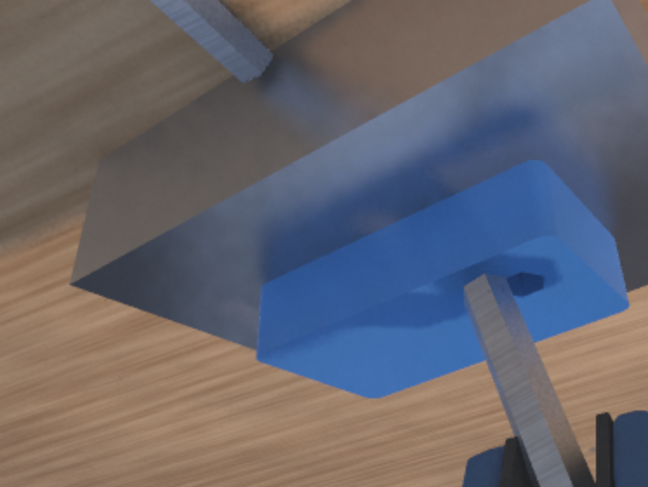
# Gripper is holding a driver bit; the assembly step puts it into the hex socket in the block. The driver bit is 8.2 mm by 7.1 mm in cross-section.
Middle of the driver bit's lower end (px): (483,287)
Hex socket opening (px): (522,284)
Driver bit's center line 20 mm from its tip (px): (524,388)
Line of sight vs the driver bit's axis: 53.5°
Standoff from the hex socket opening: 1.4 mm
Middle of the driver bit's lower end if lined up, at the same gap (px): (523,292)
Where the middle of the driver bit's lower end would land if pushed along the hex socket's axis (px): (482,279)
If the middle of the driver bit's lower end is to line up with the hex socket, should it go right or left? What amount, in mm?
6.5 mm right
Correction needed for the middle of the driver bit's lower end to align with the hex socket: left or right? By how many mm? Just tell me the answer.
6.5 mm right
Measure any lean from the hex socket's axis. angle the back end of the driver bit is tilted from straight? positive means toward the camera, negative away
+8.0°
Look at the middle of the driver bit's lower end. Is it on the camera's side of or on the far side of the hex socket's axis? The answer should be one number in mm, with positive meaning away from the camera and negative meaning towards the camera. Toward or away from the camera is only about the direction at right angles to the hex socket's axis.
-3.4
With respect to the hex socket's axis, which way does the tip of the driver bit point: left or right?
Left
